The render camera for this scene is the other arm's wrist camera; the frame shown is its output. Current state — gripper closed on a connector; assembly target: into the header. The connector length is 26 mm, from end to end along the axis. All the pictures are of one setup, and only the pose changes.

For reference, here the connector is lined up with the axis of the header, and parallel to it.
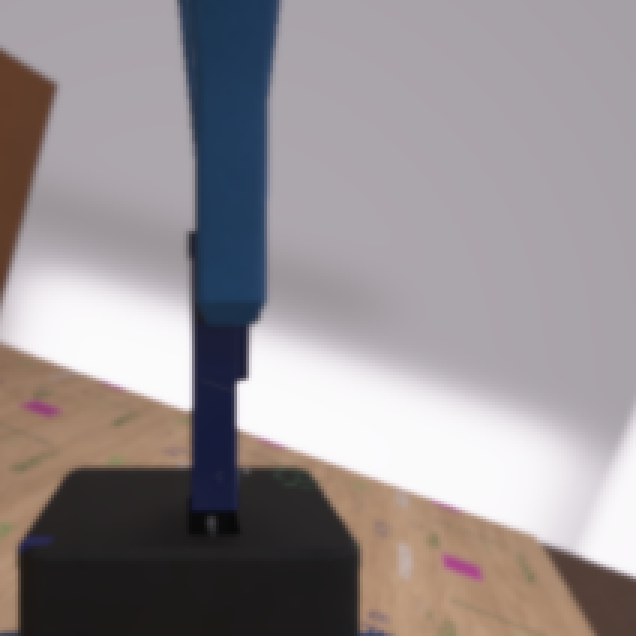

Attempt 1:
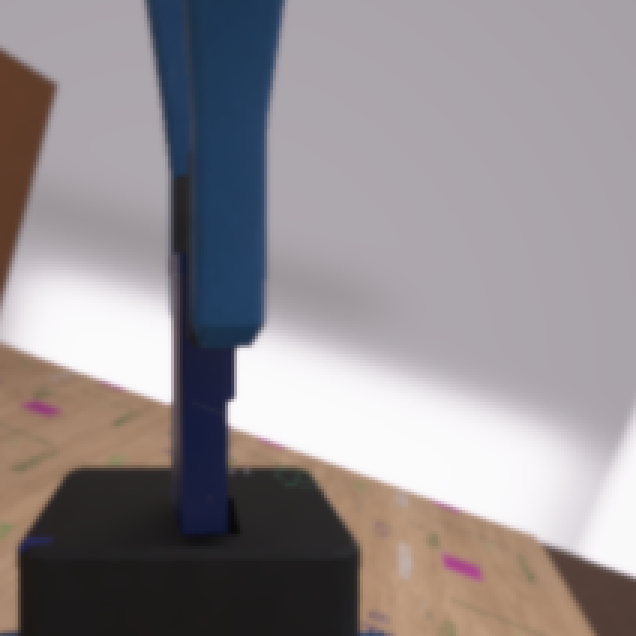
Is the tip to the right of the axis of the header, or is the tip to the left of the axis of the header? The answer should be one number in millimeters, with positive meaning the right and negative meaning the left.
-1.5
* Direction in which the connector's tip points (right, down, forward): [0.00, 0.99, 0.11]

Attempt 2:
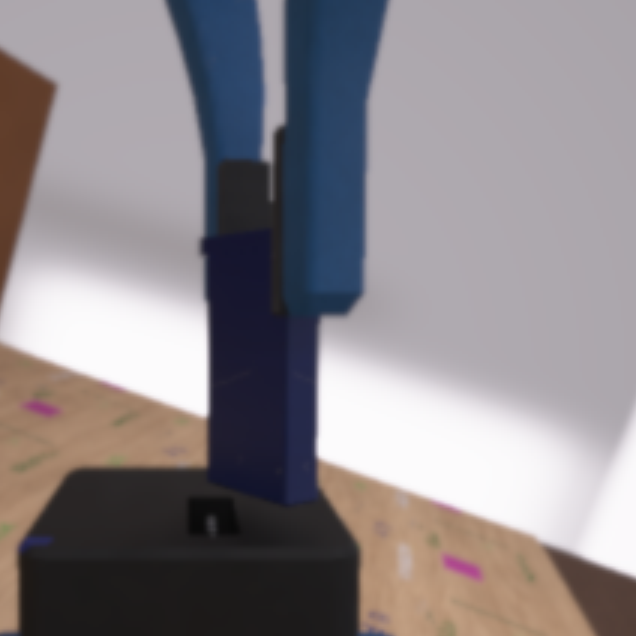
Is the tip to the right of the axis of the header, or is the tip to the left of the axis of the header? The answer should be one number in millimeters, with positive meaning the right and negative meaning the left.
4.8
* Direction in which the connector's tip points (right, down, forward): [0.00, 1.00, 0.07]

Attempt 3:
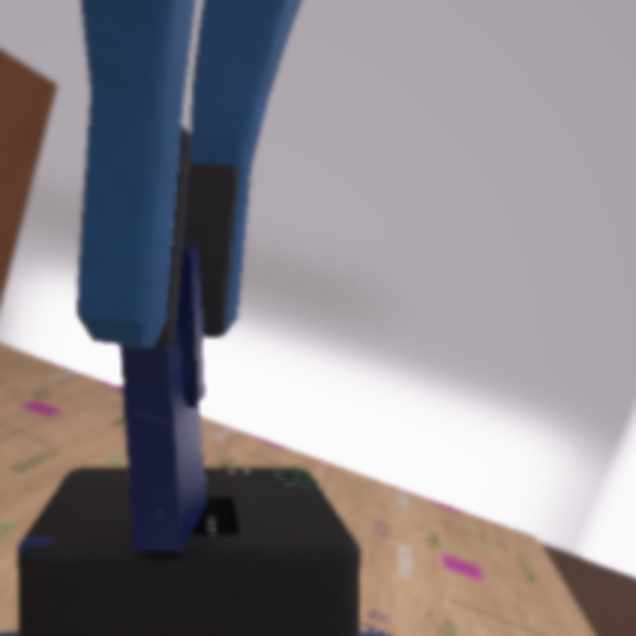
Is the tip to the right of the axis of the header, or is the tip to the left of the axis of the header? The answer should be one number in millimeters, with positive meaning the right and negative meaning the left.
-3.9
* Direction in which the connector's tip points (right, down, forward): [0.06, 0.99, 0.14]

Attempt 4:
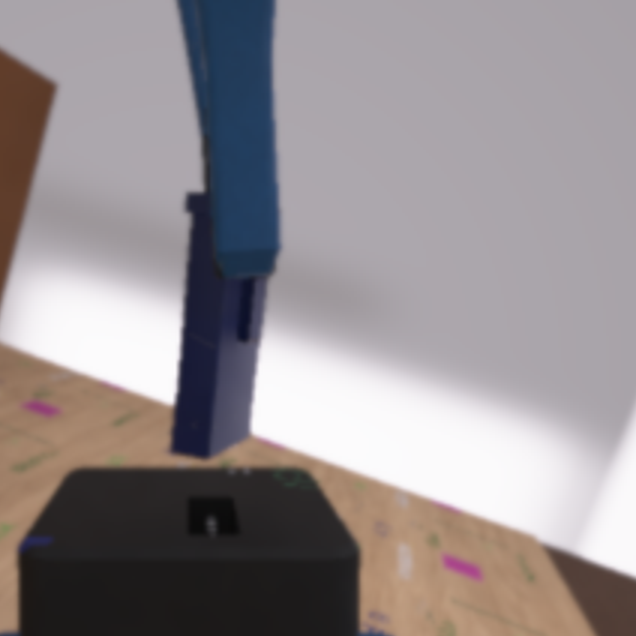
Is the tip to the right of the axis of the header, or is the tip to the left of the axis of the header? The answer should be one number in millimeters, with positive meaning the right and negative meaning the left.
0.0
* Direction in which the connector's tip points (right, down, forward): [-0.09, 0.98, 0.15]

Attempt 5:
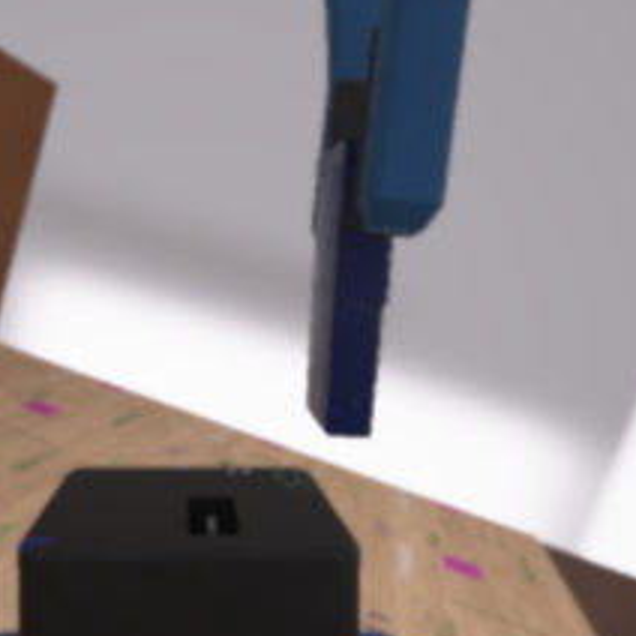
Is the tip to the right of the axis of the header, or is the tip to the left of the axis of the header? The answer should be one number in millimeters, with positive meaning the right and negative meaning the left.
12.3
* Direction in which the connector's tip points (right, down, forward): [-0.04, 0.99, 0.15]

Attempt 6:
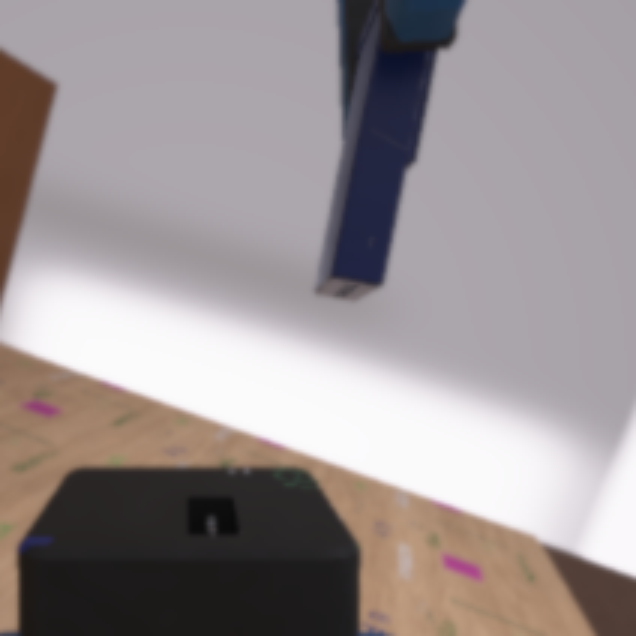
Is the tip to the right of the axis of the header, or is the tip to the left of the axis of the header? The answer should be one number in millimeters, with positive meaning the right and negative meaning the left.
12.6
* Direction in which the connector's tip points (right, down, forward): [-0.19, 0.98, 0.00]
